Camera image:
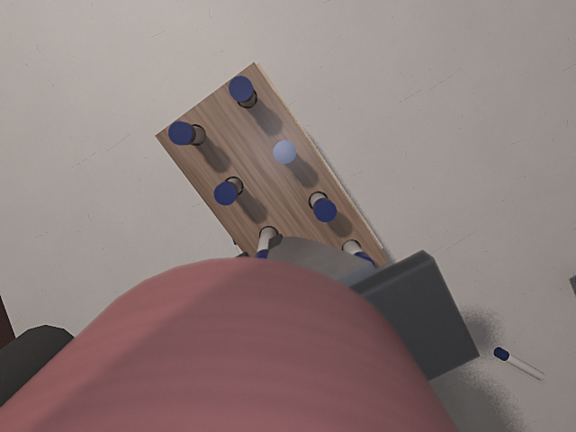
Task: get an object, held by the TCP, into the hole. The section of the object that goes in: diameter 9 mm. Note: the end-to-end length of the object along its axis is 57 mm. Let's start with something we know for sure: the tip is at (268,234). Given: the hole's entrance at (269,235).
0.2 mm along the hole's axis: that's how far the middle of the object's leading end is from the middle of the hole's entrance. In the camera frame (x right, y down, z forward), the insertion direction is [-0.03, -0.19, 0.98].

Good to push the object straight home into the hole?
Yes. It's lined up and straight, so guide it straight in.
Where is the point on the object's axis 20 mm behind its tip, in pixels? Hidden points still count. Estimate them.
(267,244)
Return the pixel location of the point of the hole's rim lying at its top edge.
(269,225)
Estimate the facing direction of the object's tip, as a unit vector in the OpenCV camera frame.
[-0.03, -0.19, 0.98]
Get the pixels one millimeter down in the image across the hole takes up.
1.7
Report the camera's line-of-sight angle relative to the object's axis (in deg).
13.8
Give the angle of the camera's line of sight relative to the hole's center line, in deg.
14.0
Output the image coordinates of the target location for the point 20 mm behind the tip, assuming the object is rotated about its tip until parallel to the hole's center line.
(267,244)
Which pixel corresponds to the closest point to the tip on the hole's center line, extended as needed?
(269,235)
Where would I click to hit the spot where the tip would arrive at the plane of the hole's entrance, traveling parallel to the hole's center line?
(268,234)
